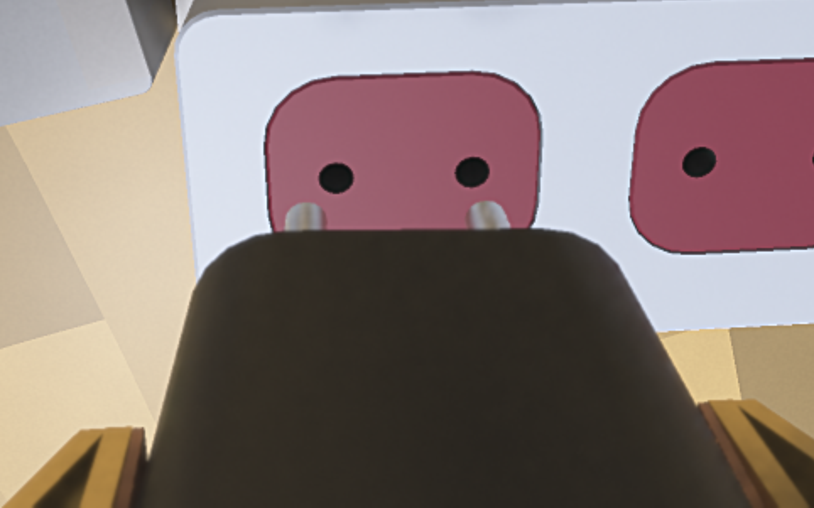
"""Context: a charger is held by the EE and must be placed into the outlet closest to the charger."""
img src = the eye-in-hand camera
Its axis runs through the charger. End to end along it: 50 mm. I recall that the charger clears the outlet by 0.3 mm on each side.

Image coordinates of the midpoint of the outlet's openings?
(404, 175)

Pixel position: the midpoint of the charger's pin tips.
(395, 217)

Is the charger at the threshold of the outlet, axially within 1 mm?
No

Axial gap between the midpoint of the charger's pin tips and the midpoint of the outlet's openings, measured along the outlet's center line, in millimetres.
25.5 mm

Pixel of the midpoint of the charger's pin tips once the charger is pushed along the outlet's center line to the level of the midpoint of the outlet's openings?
(378, 112)

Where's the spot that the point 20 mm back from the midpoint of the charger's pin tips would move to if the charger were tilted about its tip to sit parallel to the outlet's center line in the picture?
(417, 349)

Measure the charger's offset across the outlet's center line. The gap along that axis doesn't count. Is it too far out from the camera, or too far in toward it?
Too far in toward the camera, 10.2 mm.

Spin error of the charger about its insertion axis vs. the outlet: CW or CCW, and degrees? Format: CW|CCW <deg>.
CW 2

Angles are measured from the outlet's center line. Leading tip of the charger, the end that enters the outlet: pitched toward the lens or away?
Away

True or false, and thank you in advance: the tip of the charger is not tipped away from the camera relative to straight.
False

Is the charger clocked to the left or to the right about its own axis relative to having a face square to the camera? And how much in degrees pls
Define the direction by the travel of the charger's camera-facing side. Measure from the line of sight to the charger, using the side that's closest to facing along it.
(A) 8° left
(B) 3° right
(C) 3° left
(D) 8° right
D

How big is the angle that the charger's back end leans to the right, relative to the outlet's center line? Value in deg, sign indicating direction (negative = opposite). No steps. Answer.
-1

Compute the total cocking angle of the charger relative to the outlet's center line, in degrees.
2
